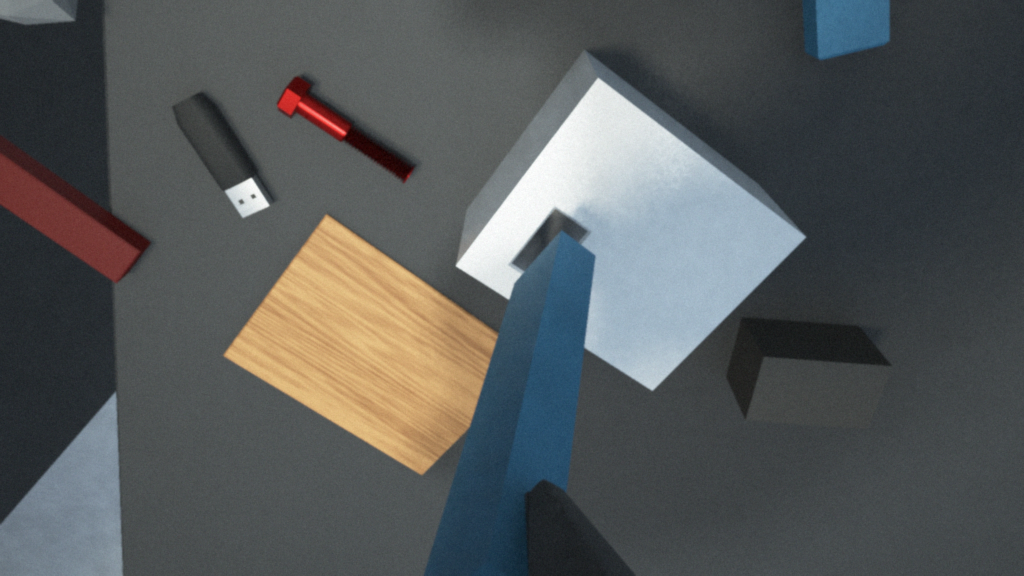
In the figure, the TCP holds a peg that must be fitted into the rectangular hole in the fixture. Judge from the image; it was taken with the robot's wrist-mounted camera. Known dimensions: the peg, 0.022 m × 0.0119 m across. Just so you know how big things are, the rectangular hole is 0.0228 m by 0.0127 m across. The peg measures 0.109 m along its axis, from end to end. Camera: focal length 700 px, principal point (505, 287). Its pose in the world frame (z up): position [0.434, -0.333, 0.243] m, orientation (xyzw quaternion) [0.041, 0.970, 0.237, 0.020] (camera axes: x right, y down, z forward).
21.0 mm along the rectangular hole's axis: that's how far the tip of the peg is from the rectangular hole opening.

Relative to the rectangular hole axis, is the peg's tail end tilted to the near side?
No
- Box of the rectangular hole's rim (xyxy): [511, 209, 588, 285]

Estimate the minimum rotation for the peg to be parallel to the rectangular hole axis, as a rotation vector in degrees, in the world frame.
[3, -9, 0]

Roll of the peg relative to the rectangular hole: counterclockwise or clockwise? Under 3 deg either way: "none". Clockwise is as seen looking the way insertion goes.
none
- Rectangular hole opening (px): (549, 248)
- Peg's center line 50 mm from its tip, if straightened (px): (564, 367)
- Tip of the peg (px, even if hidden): (554, 267)

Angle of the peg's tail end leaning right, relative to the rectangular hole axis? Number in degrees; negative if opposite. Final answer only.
-9

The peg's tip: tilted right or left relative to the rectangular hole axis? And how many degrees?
Right, 9 deg

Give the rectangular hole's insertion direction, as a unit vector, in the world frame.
[0.00, 0.00, -1.00]
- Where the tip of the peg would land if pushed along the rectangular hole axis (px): (551, 237)

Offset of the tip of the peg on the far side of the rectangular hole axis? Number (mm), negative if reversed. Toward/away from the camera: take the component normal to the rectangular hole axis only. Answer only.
-4

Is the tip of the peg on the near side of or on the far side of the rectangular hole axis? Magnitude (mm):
Near side, 4 mm

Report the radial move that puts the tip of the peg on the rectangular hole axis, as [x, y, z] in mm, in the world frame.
[1.0, 3.5, 0.0]

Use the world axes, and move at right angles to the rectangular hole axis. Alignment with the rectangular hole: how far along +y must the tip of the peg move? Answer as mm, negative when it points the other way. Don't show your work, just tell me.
4

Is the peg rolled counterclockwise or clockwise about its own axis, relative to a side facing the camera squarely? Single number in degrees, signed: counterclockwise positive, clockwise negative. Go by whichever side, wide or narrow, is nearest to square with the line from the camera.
-27
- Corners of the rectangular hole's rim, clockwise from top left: (555, 209), (588, 232), (543, 285), (511, 264)

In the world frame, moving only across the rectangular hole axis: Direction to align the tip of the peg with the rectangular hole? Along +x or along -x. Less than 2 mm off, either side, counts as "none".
none
